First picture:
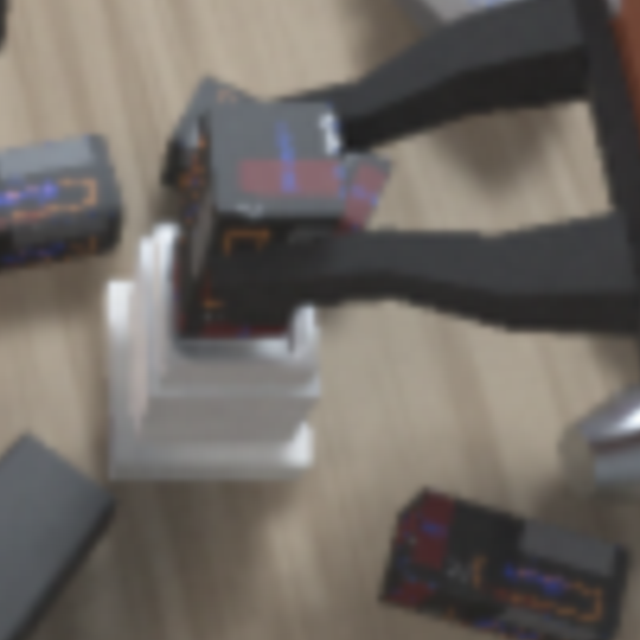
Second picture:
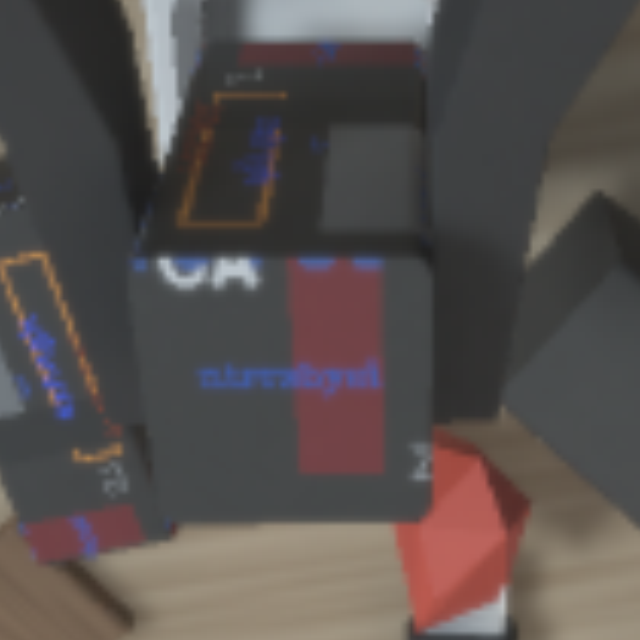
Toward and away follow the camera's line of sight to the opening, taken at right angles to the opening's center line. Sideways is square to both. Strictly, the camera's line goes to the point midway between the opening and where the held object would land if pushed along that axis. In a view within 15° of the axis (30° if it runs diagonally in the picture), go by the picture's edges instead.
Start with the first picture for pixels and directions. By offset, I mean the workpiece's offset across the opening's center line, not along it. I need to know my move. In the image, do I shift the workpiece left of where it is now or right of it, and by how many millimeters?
Right of it, 1.9 mm

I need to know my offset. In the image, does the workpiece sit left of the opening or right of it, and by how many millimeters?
Left of it, 1.9 mm

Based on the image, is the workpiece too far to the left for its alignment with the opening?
Yes
